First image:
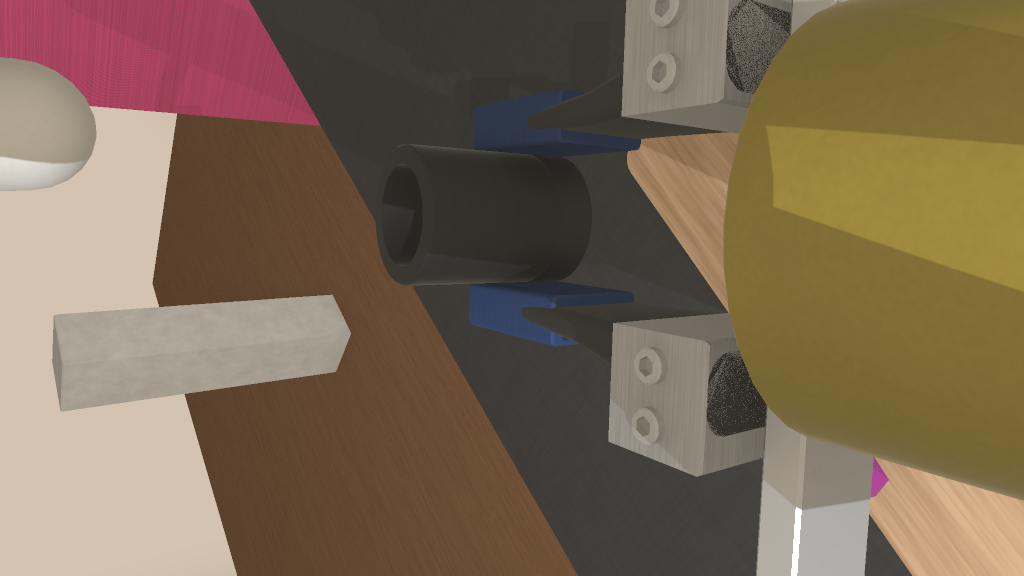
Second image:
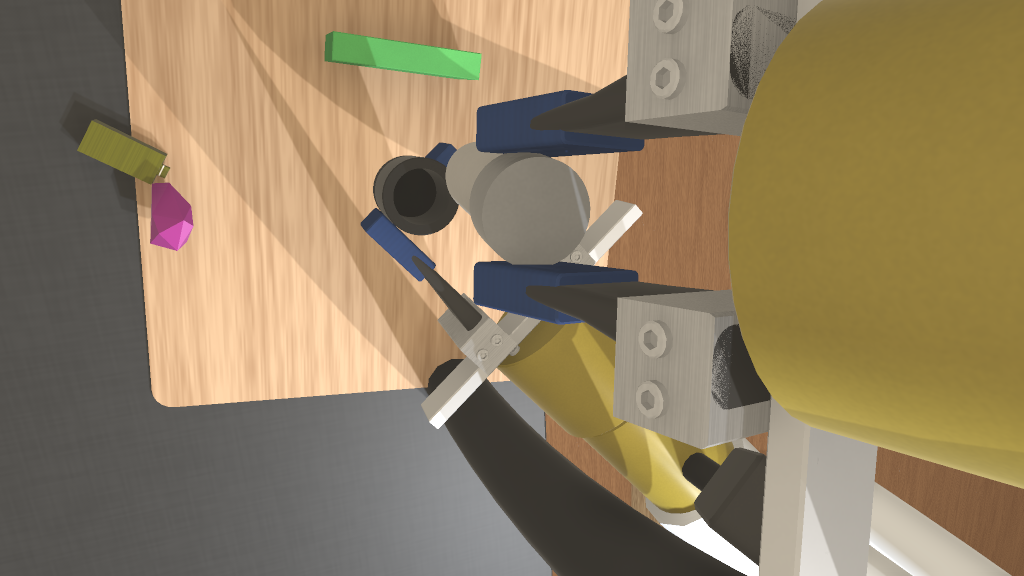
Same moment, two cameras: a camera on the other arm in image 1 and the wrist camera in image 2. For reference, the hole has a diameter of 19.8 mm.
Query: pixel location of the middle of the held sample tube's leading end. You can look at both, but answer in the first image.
[94, 126]
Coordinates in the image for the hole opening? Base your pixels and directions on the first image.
[400, 215]
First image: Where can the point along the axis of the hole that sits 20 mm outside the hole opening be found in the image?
[296, 212]
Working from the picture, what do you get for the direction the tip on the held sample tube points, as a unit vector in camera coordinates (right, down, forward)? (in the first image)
[0.81, -0.11, 0.58]
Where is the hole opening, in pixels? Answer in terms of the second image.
[421, 196]
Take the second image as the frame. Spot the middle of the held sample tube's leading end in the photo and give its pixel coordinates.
[473, 172]
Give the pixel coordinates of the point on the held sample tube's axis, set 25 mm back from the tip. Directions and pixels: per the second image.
[494, 185]
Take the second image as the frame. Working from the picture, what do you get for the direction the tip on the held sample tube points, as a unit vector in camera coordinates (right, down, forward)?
[-0.27, -0.29, 0.92]
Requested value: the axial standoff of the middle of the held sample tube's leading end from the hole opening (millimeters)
50.7
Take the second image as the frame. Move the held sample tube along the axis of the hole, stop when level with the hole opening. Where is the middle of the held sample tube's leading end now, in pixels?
[441, 166]
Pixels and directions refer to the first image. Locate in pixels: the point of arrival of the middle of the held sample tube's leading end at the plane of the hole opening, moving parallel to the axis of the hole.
[396, 151]
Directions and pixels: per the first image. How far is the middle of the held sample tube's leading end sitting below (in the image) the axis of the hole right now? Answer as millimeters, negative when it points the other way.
-12.3
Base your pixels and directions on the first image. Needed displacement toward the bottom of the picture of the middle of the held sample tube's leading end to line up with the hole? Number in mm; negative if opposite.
+12.3
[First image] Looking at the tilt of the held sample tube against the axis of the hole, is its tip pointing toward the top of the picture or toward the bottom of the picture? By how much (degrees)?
4 degrees up
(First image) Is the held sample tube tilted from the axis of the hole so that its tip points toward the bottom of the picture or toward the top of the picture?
up
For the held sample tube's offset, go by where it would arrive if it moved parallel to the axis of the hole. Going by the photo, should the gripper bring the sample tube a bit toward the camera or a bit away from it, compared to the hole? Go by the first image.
A bit toward the camera, 3.0 mm.
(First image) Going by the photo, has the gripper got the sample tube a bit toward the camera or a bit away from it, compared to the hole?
A bit away from the camera, 3.0 mm.
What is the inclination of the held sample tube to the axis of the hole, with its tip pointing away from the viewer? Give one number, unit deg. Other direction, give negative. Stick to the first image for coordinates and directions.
+4
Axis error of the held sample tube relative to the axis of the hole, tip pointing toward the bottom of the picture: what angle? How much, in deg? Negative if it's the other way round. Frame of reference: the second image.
-6
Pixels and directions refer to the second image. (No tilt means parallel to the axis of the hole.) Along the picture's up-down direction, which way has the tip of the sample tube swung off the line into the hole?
Upward
